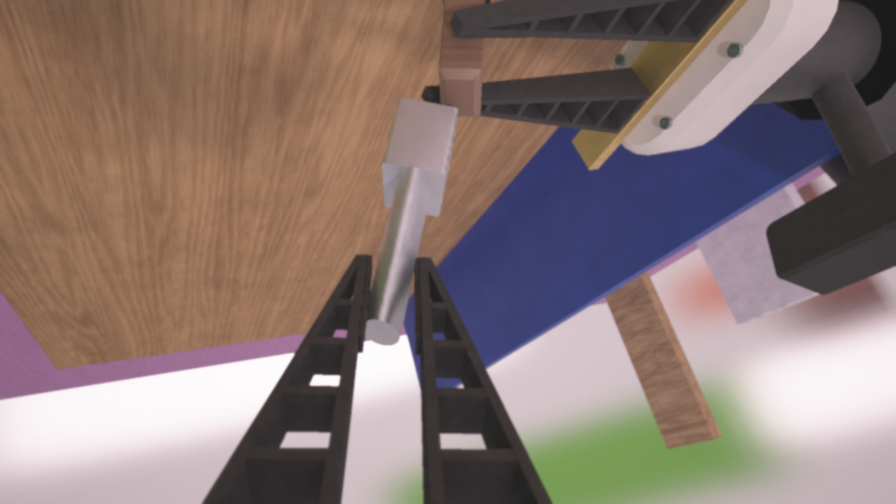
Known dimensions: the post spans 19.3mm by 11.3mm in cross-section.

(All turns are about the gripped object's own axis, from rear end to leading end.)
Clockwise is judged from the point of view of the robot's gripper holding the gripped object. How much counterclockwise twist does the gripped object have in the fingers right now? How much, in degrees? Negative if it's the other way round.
2
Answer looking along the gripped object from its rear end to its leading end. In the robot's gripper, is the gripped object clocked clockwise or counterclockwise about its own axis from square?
Counterclockwise
